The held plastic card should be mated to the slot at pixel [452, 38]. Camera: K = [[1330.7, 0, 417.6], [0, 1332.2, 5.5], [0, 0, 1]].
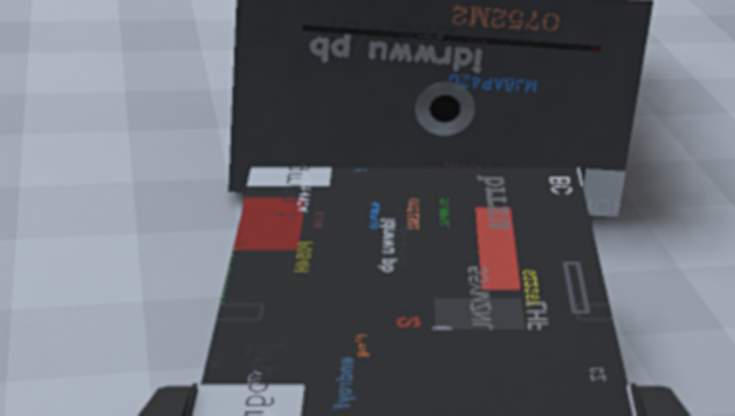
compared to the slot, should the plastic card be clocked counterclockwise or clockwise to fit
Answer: clockwise

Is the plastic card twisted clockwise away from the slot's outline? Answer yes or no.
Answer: No

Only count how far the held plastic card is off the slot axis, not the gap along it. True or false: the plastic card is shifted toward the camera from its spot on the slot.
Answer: False

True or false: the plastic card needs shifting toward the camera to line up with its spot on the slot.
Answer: True

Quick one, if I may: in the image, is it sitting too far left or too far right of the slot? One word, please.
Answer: left

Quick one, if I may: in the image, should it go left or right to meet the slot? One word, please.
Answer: right

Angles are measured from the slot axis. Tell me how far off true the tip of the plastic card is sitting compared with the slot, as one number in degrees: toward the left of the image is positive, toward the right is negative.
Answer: -2°

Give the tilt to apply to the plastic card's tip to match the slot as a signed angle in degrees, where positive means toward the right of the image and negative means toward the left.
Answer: -2°

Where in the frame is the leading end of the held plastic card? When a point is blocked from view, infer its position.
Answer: (415,169)

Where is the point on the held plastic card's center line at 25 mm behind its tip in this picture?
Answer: (414,252)

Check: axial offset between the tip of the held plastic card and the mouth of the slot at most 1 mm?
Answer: no

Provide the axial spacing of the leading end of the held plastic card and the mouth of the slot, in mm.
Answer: 26.5 mm

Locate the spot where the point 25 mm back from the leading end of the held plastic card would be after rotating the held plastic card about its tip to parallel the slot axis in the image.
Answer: (420,252)

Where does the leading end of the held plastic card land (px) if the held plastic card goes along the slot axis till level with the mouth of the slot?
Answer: (410,98)
